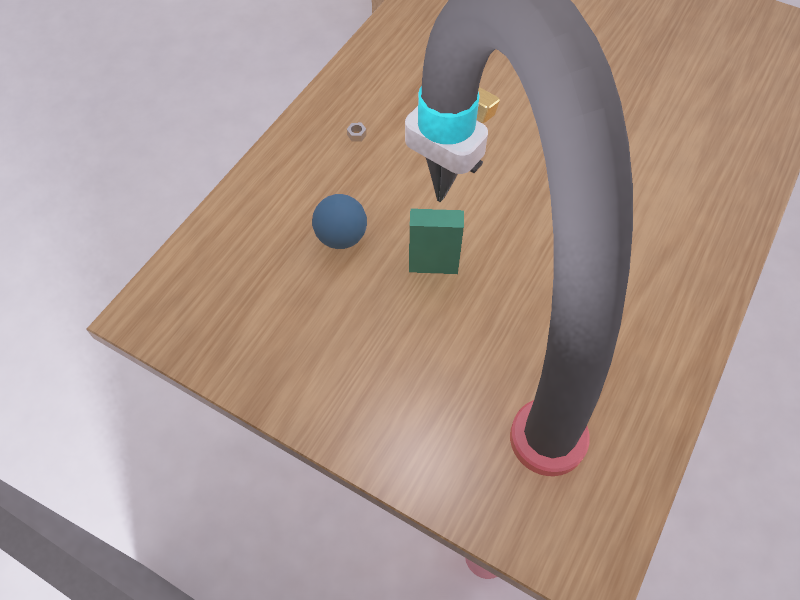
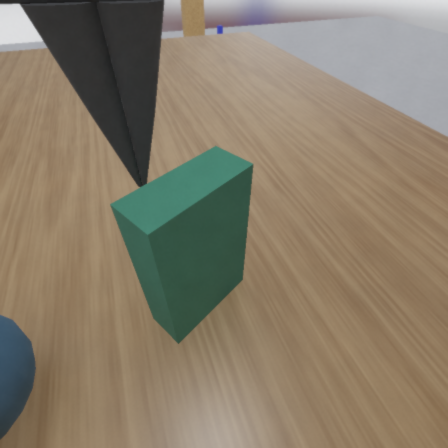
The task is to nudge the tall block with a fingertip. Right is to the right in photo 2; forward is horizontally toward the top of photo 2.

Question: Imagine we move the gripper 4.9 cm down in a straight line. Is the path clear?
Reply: Yes.
